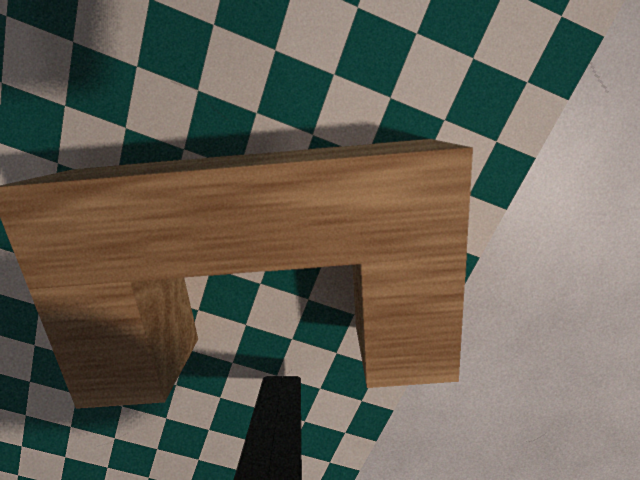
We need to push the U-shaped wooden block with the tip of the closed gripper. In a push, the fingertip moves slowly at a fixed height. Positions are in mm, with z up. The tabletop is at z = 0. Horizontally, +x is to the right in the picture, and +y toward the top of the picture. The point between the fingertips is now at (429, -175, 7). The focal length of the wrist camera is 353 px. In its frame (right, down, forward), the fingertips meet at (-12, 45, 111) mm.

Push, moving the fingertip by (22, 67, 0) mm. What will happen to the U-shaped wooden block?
It slides, and turns counterclockwise by about 20° (seen from above).

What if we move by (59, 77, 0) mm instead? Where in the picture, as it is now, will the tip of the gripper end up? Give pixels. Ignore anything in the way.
(512, 128)

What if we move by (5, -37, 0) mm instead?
(300, 469)
